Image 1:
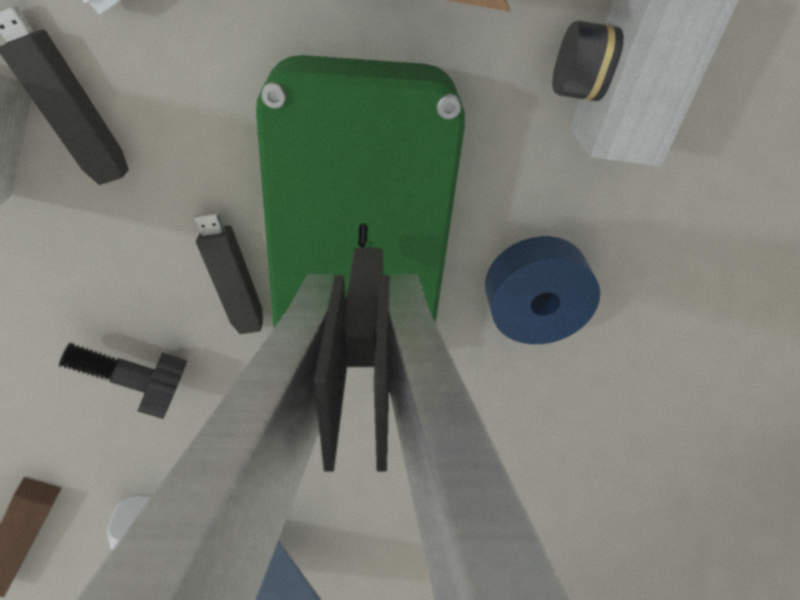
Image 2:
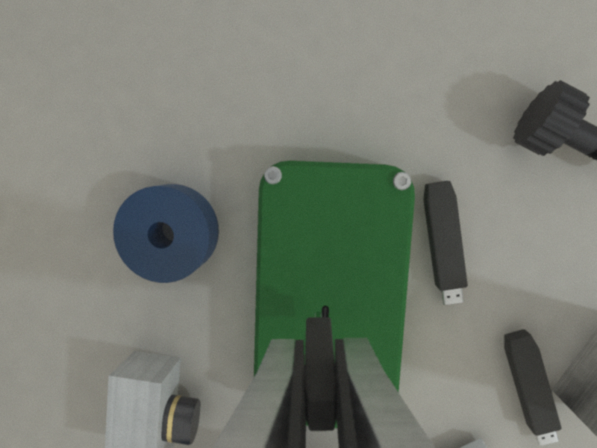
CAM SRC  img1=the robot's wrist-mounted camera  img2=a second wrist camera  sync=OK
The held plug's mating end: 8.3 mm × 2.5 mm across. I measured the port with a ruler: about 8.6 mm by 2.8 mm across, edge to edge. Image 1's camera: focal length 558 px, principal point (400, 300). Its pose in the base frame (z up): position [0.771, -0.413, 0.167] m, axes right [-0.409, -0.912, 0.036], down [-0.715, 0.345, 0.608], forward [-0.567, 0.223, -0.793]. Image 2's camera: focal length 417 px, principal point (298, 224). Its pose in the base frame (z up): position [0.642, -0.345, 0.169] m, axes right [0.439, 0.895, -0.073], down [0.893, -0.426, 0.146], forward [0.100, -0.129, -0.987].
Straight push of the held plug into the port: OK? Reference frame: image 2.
Not yet. Tilt the held plug's tail end 2° left and 6° to the near side, pivoting on its tip. Turn it 4° clockwise, as seen from its tail end. Shift the held plug 2 mm right and 1 mm to the far side. Then slide it straight in.
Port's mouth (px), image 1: (363, 235)
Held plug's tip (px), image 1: (370, 252)
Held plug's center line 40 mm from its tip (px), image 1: (362, 330)
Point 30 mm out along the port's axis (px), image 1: (361, 294)
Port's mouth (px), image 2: (325, 316)
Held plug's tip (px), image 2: (318, 321)
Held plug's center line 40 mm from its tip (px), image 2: (320, 393)
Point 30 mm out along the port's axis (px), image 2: (324, 352)
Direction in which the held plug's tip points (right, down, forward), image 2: [0.03, -0.24, 0.97]
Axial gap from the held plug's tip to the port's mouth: 8 mm
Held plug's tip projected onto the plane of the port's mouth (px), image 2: (319, 313)
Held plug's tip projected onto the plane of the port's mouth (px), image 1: (370, 238)

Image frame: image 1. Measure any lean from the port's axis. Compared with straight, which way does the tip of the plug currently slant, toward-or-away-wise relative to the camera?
Away from the camera

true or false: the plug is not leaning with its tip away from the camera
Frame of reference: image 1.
false
